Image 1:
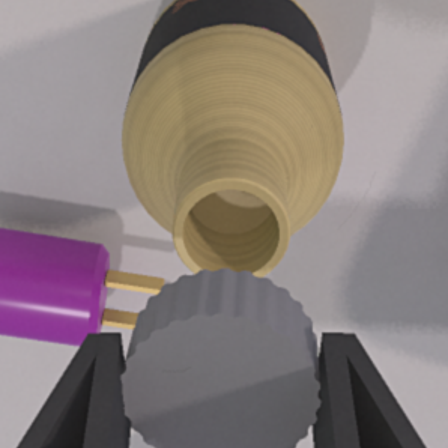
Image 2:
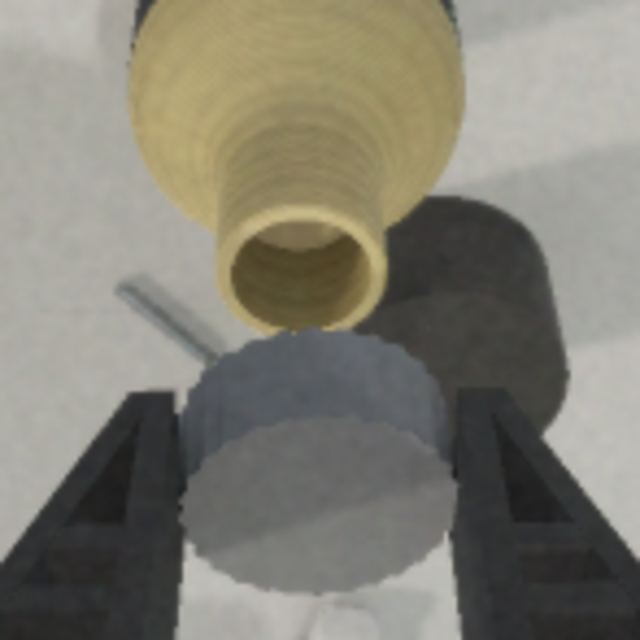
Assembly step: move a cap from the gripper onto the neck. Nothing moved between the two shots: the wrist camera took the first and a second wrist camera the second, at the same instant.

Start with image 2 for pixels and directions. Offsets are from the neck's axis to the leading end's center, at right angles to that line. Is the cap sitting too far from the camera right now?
No
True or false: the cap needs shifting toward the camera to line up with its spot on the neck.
False
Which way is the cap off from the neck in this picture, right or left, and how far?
Right, 0.8 mm
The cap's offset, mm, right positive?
0.8 mm
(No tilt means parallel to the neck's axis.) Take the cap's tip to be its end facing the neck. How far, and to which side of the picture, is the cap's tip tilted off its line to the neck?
2° to the left
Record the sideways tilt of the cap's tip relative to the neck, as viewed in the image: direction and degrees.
Left, 2°
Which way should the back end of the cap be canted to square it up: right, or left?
It should be canted left.
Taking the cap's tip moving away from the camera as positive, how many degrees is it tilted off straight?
-2°
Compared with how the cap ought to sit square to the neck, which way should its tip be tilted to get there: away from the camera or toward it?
Away from the camera
